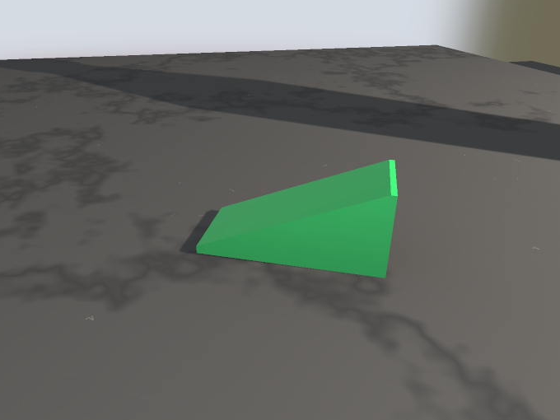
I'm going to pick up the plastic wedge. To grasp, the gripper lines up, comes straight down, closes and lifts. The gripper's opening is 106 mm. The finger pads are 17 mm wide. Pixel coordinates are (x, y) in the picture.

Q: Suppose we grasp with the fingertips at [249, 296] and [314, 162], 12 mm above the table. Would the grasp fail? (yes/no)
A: no
